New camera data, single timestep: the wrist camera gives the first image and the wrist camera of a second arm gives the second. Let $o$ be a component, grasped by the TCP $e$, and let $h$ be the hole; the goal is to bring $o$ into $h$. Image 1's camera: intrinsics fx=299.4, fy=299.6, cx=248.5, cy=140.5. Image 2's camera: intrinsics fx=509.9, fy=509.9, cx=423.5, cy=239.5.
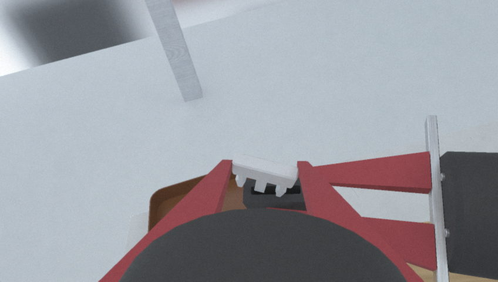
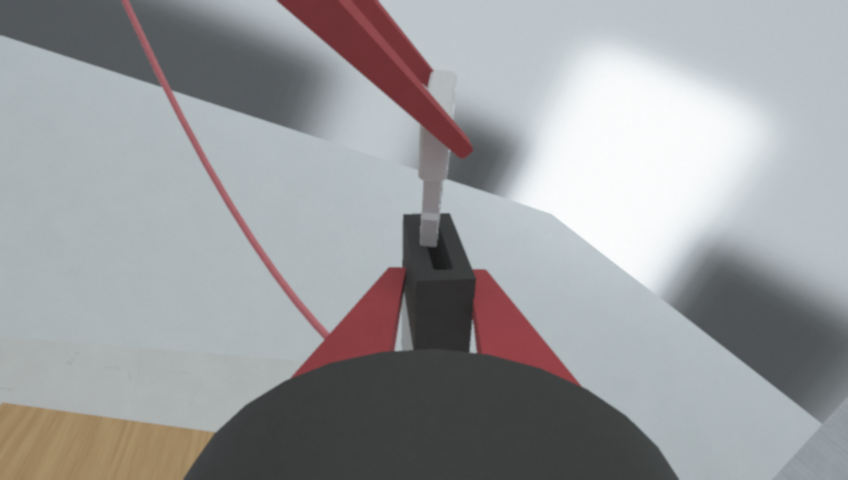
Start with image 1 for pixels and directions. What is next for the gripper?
Tilt the component's rear end 12° left and 6° away from the camera, pivoting on its leading end. Roll it 12° counterclockwise, as seen from its rear end. Move the component 9.9 mm right and 4.2 mm toward the camera. Then slide it straight in.

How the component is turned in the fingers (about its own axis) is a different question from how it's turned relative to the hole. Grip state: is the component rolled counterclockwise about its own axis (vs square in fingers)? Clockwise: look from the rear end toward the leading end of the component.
No
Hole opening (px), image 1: [275, 190]
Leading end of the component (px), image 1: [259, 188]
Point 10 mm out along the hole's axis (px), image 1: [273, 185]
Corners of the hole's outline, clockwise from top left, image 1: [251, 186], [300, 185], [300, 193], [250, 194]
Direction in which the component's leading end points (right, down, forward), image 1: [-0.05, 0.44, 0.90]
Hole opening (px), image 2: [435, 242]
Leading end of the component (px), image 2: [432, 216]
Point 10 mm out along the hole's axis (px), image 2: [436, 215]
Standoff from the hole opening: 4.6 mm
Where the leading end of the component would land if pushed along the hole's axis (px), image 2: [431, 228]
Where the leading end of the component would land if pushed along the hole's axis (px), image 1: [260, 190]

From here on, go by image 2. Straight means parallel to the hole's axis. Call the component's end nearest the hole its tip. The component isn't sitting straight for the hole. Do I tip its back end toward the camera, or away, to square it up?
Away

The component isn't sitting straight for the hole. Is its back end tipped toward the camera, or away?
Toward
